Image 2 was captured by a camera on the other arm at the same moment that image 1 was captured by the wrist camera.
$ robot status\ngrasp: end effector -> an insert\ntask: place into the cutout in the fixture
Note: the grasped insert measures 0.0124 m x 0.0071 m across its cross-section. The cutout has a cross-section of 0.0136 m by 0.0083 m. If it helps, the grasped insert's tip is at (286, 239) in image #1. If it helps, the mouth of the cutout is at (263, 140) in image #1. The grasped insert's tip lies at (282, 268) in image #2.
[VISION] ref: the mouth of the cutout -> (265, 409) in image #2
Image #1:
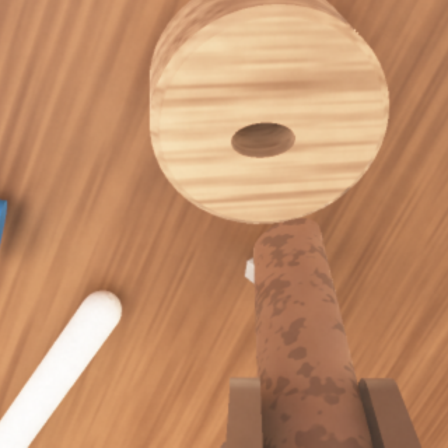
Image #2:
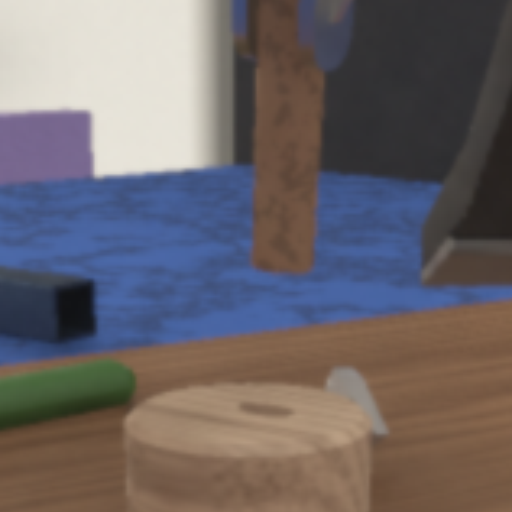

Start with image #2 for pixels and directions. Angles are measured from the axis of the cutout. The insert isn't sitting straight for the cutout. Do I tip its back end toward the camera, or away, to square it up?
Away
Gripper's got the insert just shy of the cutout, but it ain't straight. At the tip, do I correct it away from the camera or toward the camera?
Toward
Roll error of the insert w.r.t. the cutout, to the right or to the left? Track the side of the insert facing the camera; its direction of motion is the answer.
right
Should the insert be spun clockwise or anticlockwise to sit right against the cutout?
clockwise
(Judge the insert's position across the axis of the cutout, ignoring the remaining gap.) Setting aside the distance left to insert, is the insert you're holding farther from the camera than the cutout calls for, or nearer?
Farther
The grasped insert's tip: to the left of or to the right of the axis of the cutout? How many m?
right, 0.0032 m
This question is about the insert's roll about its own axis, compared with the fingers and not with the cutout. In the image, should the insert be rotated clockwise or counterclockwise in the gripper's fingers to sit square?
clockwise
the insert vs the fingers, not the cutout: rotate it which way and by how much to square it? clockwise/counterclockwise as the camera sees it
clockwise, 29°
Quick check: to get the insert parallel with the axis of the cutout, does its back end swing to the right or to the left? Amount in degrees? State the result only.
left, 1°
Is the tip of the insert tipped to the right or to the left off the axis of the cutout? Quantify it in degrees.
left, 1°
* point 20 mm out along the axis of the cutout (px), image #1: (280, 191)
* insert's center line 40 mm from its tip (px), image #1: (308, 407)
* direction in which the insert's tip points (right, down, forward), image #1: [0.00, -0.29, 0.96]
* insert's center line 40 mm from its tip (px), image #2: (290, 56)
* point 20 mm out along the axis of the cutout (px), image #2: (265, 312)
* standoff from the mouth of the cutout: 0.0280 m
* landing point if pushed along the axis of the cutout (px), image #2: (280, 404)
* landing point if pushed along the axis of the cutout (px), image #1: (261, 161)
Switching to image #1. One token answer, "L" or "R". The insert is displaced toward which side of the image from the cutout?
L
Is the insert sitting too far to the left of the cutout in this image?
Yes
